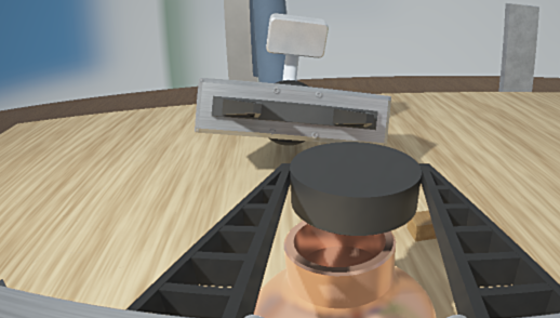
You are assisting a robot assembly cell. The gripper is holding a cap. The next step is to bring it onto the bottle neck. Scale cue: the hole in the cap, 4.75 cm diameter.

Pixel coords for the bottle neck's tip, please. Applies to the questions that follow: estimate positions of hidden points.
[339, 239]

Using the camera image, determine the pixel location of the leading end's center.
[354, 200]

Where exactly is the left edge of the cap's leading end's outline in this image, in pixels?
[291, 198]

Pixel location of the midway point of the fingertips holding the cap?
[355, 169]

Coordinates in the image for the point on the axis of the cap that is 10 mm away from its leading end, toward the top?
[355, 178]

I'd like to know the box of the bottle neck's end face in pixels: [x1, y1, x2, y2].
[286, 212, 393, 272]

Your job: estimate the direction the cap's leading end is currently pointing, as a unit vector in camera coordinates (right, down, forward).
[-0.04, 0.91, 0.41]

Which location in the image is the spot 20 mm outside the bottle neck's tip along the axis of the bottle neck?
[338, 196]

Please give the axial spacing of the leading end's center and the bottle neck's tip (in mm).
16

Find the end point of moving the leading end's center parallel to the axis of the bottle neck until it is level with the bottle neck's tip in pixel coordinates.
[354, 233]

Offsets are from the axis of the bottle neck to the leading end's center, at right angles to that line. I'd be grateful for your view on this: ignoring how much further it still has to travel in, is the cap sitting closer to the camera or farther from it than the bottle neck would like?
farther

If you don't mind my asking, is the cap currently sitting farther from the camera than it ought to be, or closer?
farther

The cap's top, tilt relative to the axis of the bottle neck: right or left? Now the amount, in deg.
2.5° right

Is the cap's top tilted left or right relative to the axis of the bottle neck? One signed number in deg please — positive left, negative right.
-2.5

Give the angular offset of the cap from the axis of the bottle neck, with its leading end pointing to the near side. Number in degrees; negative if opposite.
-0.9
